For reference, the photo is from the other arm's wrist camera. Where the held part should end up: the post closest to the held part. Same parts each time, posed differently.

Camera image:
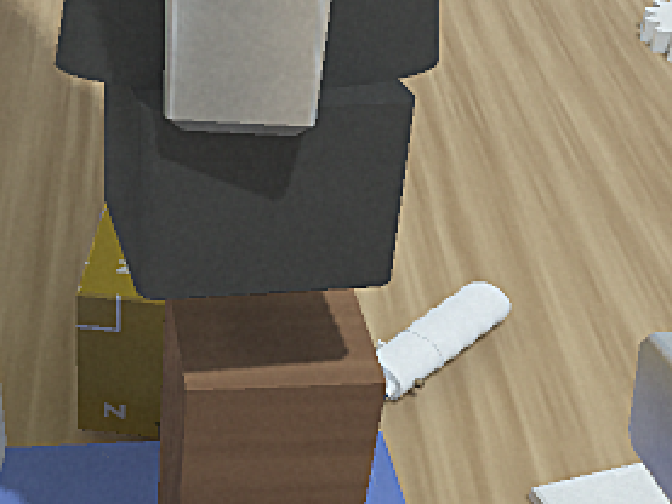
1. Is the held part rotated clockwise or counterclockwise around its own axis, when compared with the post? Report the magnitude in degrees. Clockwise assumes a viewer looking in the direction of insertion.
5° counterclockwise

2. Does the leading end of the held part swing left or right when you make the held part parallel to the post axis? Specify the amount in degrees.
1° left

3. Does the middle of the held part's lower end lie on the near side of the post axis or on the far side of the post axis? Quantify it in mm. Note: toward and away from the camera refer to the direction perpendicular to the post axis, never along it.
1.3 mm to the near side

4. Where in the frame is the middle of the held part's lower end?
[240, 237]

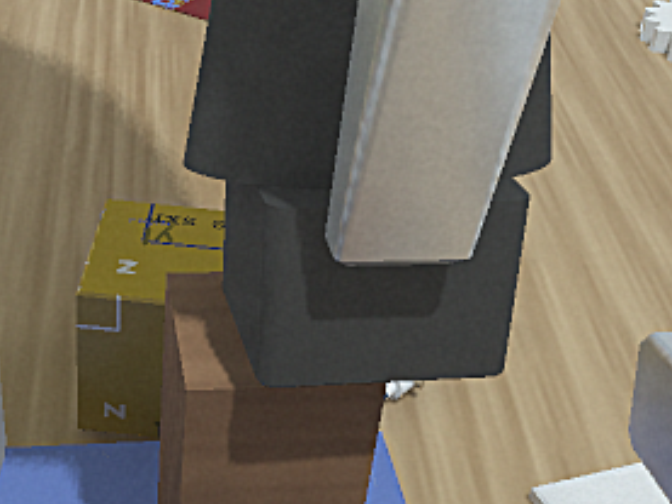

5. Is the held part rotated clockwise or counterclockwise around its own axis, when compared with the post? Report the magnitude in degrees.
1° counterclockwise

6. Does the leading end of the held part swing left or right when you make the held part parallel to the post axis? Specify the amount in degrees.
3° left

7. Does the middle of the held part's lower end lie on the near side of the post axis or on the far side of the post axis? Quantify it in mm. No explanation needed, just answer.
2.4 mm to the near side

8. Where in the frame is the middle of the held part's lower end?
[354, 327]

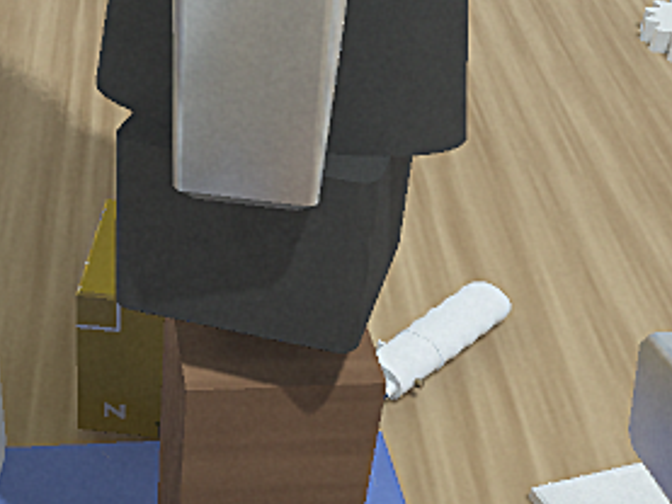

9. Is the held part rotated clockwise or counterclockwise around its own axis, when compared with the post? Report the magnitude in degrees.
25° clockwise

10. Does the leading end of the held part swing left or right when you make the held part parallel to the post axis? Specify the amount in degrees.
1° left

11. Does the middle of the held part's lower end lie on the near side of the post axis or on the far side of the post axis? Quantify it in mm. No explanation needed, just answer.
0.8 mm to the far side

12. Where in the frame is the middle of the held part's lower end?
[263, 270]

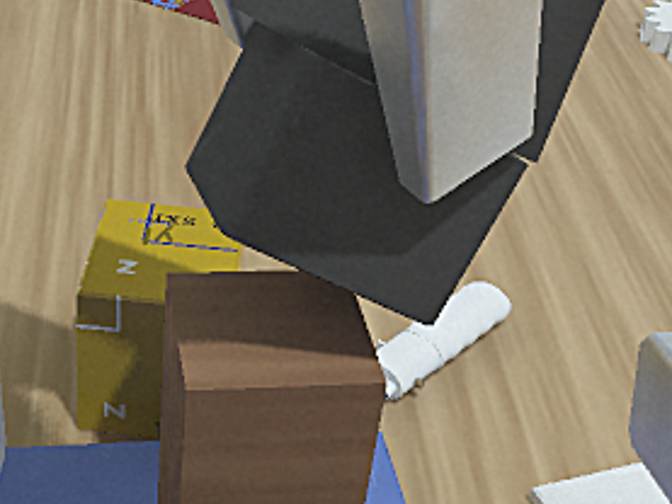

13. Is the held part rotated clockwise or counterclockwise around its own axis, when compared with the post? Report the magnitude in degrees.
1° clockwise

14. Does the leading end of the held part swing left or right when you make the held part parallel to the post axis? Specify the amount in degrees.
22° right

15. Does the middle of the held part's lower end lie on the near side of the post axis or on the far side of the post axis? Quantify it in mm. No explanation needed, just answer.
4.2 mm to the far side

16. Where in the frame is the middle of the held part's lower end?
[303, 244]

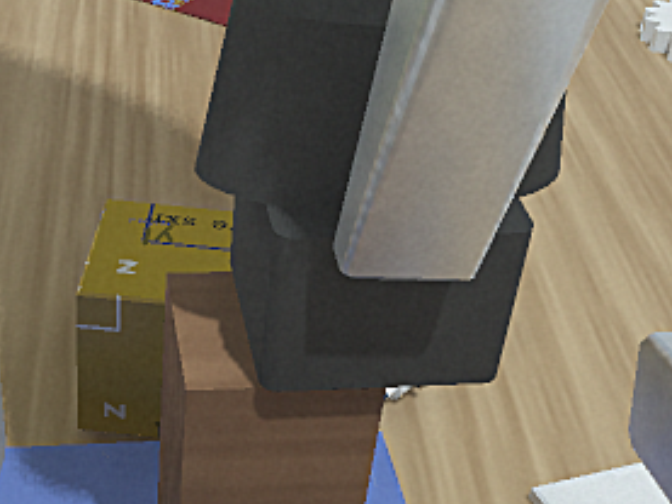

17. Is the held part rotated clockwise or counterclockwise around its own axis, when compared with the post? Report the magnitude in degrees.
0°

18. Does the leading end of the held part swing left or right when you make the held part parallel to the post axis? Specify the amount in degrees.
0°

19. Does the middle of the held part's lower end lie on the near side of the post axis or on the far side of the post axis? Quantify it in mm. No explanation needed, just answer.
2.8 mm to the far side

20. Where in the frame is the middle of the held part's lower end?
[356, 316]

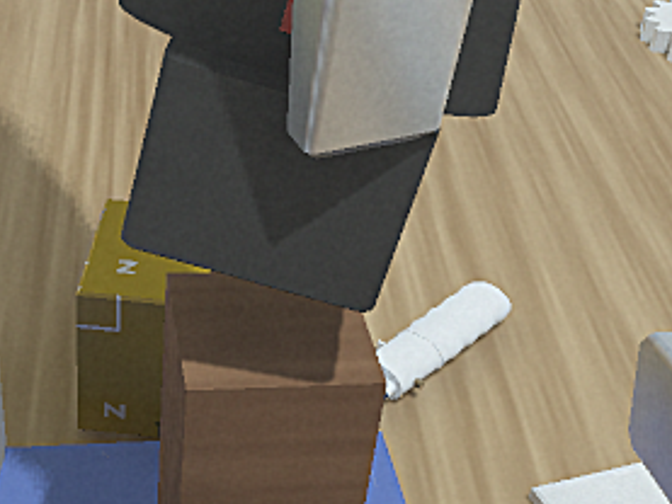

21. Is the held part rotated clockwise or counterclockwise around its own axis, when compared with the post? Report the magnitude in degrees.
15° clockwise

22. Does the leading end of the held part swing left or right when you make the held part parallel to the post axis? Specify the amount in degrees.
11° right

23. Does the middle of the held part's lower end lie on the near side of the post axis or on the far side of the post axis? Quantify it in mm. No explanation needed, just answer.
1.0 mm to the near side

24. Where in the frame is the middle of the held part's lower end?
[256, 227]

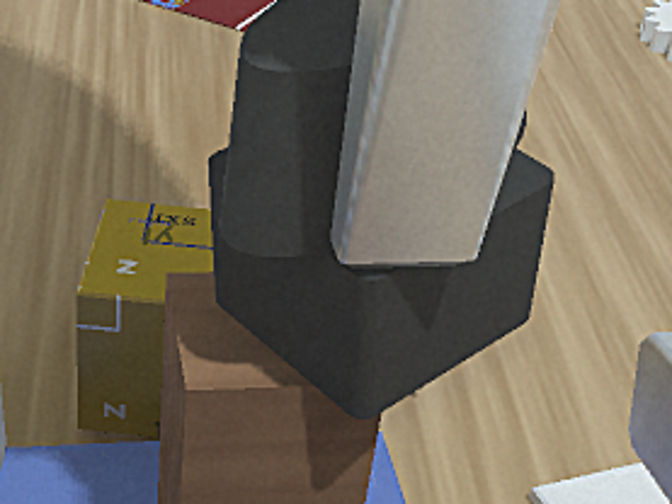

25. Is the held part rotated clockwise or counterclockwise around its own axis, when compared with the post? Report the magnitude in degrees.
30° counterclockwise

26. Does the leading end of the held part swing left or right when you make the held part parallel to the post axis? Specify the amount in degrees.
5° left

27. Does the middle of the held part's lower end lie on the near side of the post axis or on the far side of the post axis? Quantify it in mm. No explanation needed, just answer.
3.2 mm to the far side

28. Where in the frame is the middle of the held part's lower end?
[370, 307]

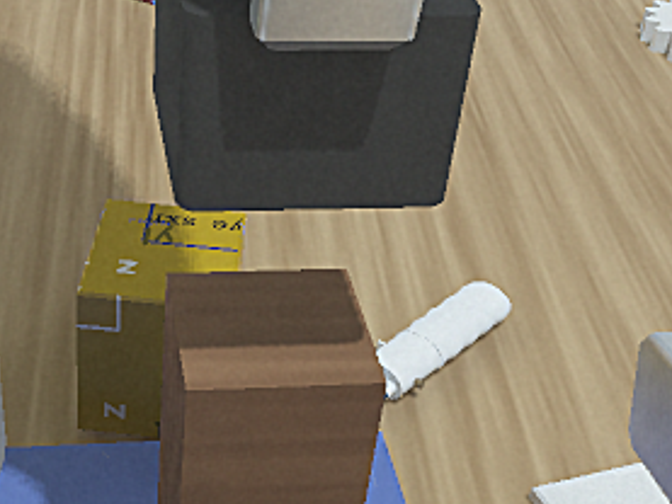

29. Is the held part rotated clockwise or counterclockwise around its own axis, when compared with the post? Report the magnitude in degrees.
0°

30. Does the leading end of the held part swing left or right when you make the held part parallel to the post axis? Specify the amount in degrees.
0°

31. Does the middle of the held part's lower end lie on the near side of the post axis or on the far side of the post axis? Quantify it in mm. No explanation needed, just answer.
0.0 mm

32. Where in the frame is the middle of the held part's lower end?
[290, 142]
